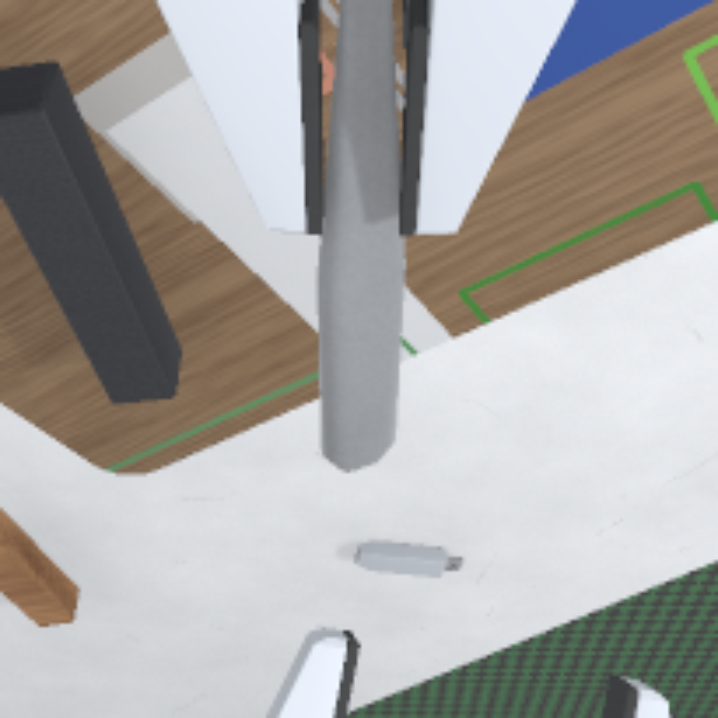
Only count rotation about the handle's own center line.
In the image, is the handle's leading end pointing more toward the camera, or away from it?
Away

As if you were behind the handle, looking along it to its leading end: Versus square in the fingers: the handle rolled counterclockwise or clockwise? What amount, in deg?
Counterclockwise, 25°

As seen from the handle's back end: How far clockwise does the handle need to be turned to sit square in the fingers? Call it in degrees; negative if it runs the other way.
+25
